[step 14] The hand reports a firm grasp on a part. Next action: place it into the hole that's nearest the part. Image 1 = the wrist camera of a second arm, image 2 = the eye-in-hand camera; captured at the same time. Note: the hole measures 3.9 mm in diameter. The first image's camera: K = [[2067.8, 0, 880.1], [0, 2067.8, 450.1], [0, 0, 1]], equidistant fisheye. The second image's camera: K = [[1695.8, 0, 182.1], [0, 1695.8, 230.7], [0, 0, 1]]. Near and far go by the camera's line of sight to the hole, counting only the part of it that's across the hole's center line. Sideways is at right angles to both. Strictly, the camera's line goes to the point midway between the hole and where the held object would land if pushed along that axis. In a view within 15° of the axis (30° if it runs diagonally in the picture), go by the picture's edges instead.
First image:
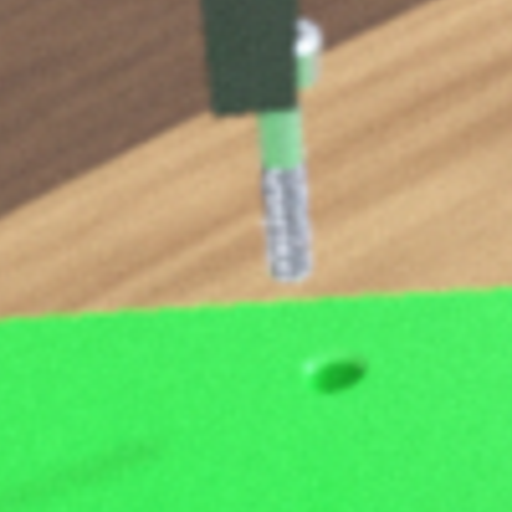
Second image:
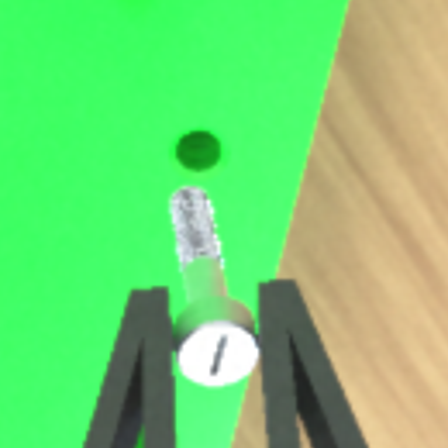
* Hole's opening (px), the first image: (335, 371)
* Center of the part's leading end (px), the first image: (289, 271)
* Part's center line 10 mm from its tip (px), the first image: (280, 140)
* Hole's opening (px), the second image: (199, 153)
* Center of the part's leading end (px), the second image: (189, 200)
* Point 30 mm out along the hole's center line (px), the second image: (229, 367)
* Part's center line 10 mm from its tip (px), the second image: (205, 284)
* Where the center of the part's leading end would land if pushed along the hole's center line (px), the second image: (182, 139)
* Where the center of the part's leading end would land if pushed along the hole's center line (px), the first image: (317, 386)
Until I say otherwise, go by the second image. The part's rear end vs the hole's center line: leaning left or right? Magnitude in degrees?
2.2° right
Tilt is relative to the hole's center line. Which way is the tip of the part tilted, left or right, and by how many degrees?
Left, 2.2 degrees
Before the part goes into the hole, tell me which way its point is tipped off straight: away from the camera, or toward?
Toward
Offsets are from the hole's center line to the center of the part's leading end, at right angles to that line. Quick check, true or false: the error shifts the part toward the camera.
True
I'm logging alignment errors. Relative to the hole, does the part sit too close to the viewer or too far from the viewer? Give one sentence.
It sits too close to the viewer.
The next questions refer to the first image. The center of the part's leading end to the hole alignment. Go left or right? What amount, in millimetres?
1.5 mm right
